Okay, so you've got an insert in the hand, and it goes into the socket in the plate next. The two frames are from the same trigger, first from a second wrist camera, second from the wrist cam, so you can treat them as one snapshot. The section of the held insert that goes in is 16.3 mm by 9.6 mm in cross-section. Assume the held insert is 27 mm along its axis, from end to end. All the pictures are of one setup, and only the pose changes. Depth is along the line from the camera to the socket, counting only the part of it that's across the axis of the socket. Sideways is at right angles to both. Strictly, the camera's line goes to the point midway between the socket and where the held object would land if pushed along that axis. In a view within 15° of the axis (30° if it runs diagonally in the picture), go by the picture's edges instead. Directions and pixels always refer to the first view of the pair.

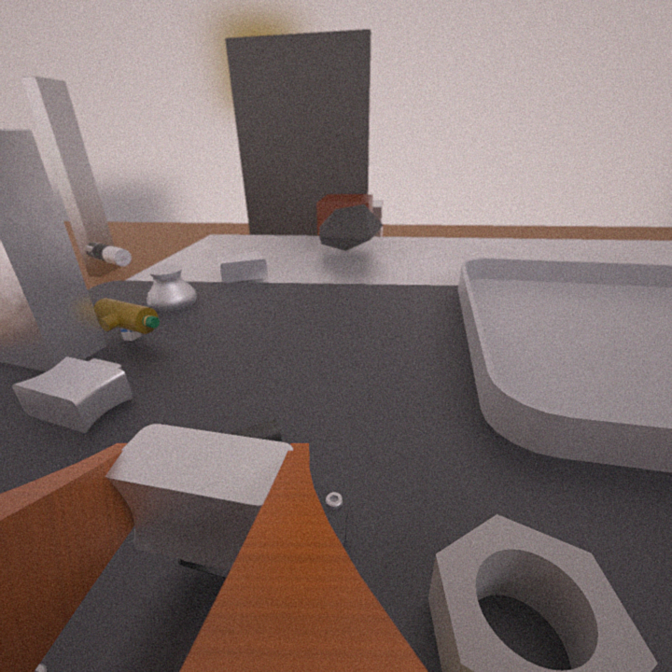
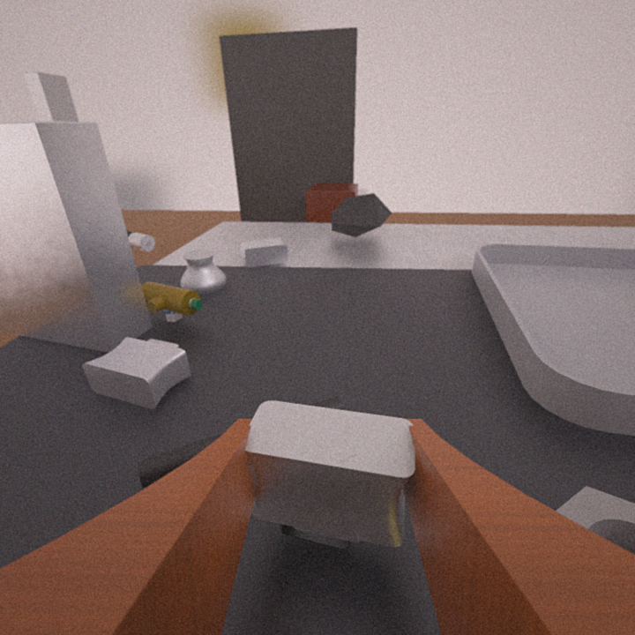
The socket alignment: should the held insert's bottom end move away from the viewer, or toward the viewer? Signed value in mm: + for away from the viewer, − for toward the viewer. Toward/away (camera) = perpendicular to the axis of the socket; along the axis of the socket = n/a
+4.8
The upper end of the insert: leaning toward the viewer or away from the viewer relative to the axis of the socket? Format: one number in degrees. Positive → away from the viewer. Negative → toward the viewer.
0
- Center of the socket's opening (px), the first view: (221, 549)
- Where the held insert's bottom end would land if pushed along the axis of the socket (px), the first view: (228, 566)

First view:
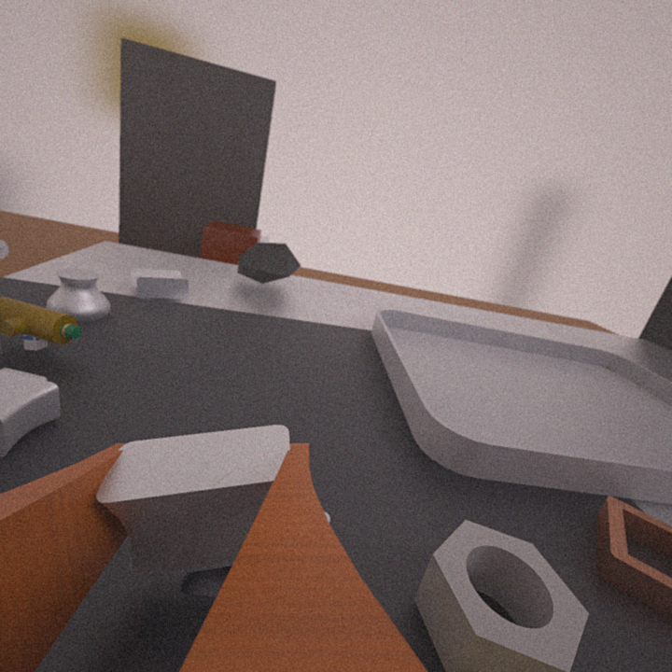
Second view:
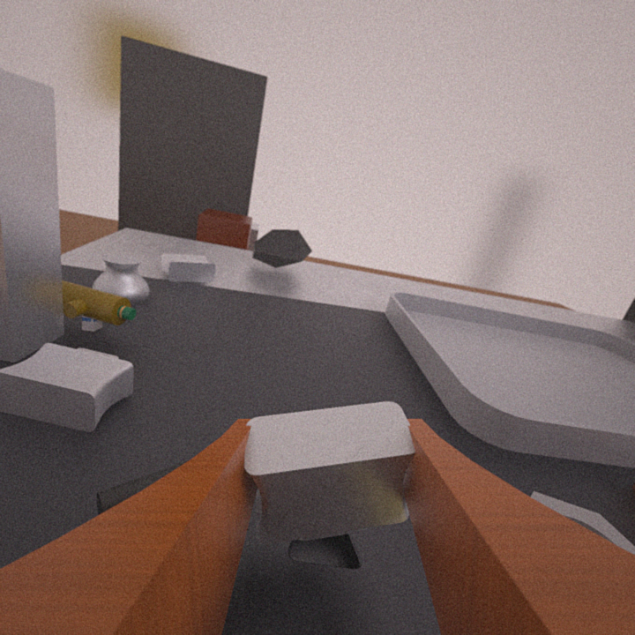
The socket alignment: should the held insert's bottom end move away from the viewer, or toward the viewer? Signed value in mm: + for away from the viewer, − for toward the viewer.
+1.3
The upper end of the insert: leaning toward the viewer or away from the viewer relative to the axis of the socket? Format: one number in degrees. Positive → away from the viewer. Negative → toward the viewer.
-5
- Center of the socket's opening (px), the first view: (225, 573)
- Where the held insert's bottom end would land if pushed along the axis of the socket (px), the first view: (219, 578)

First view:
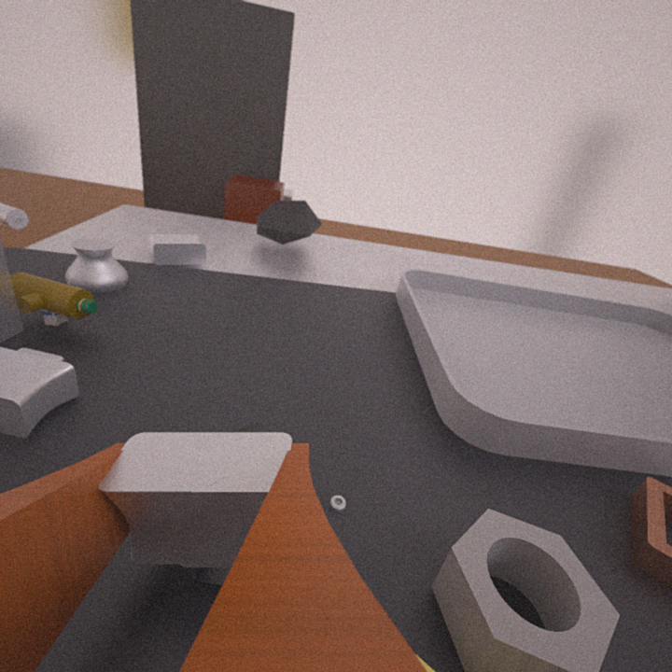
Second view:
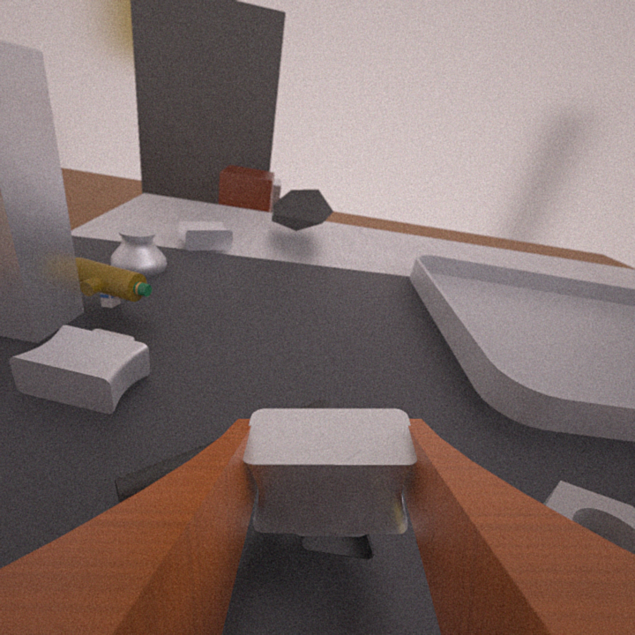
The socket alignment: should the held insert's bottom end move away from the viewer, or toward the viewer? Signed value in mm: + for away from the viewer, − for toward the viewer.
+0.7
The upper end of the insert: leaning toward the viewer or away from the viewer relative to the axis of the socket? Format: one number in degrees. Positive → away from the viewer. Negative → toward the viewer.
+3
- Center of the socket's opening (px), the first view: (238, 561)
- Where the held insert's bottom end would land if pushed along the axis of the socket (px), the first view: (222, 565)

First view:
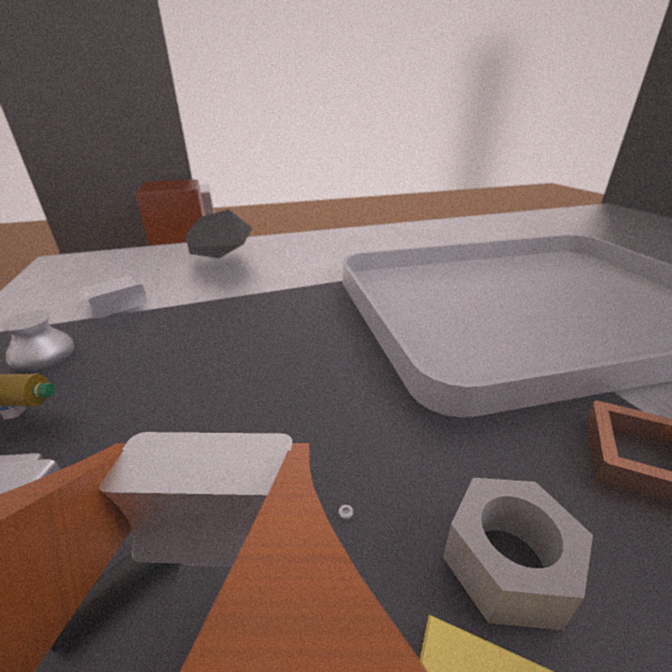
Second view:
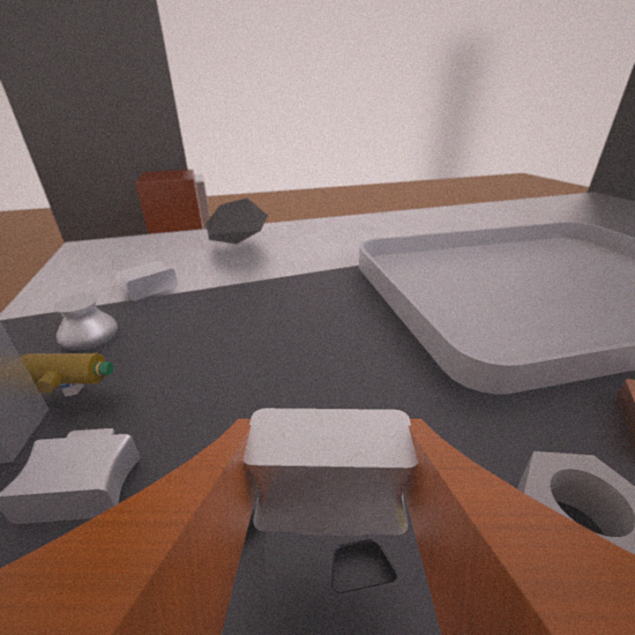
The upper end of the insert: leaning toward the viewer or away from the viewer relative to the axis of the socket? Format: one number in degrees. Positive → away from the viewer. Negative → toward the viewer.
+2
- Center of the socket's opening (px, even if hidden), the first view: (274, 596)
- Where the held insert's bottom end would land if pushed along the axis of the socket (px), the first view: (240, 600)

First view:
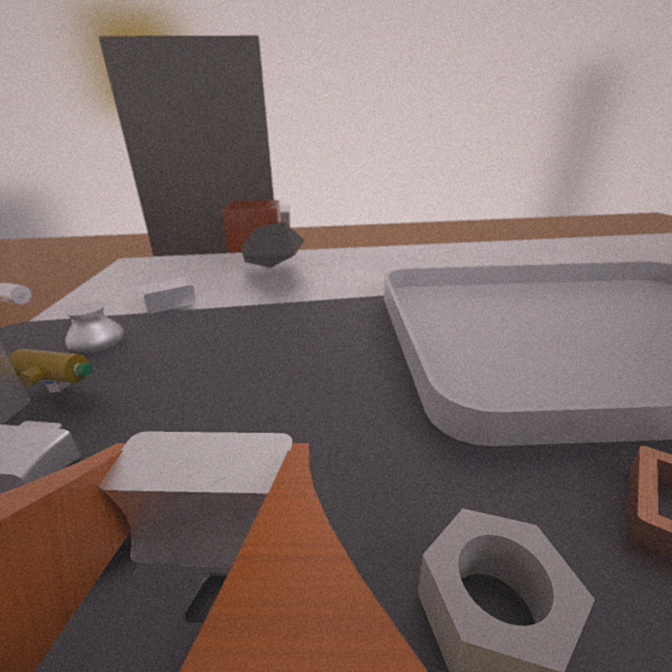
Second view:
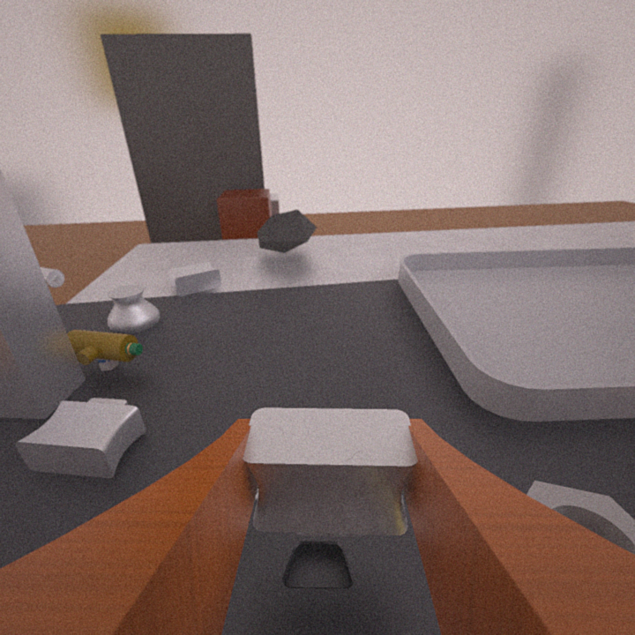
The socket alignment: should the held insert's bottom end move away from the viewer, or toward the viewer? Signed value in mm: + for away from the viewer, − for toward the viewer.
+2.1
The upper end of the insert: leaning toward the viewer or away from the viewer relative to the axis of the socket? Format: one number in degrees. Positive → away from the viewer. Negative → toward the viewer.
0
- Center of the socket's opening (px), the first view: (224, 596)
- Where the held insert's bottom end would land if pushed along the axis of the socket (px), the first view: (236, 598)

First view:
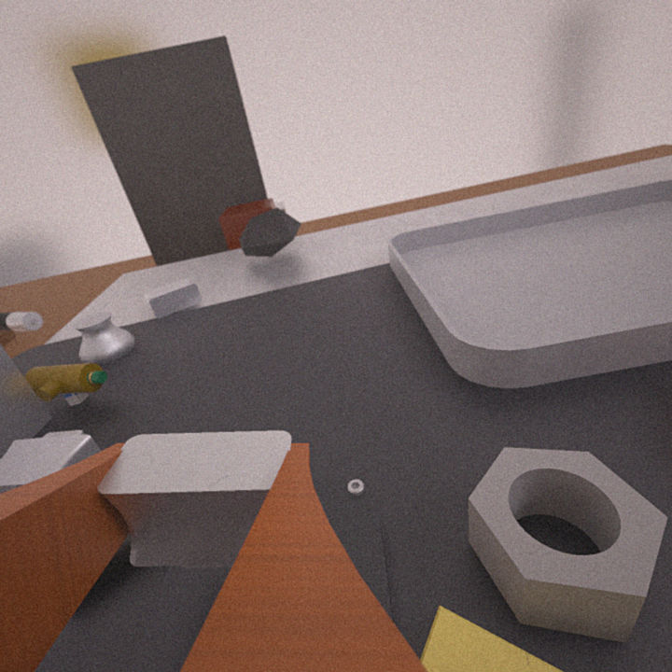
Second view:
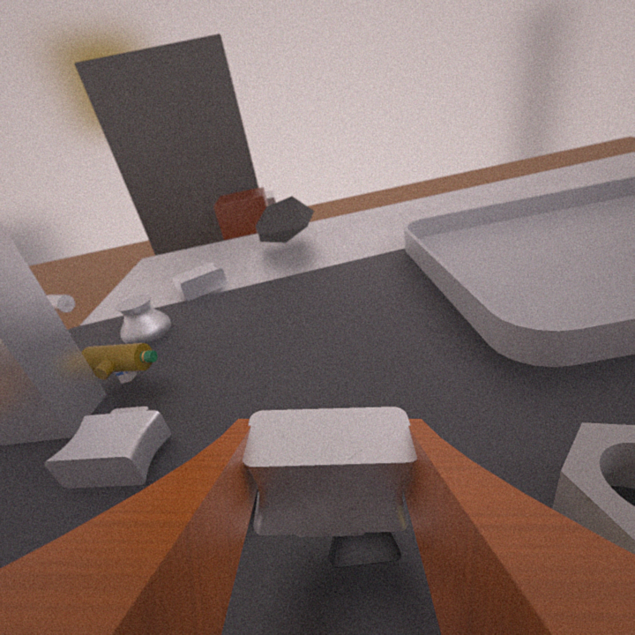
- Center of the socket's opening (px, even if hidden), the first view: (266, 571)
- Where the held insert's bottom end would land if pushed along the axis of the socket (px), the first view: (239, 576)
